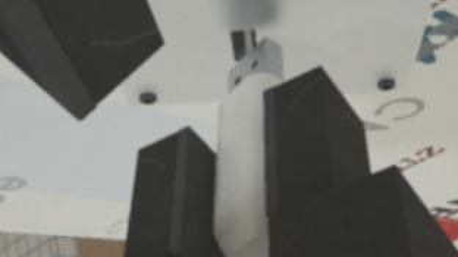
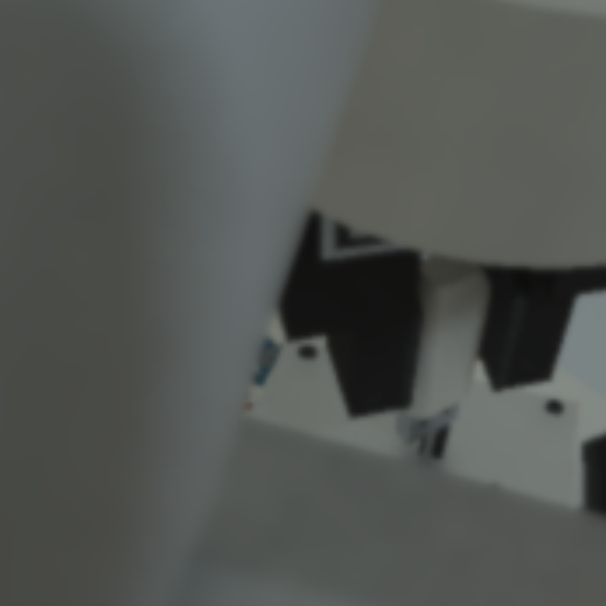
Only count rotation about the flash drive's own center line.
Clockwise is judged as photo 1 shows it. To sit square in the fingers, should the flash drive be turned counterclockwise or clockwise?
Clockwise

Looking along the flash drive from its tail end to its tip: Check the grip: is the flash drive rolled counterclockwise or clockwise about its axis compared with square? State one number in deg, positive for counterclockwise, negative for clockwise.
19

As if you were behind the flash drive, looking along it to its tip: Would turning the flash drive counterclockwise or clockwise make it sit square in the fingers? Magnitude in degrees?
Clockwise, 19 degrees

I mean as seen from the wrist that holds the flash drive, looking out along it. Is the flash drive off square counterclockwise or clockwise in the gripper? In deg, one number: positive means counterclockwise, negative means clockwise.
19
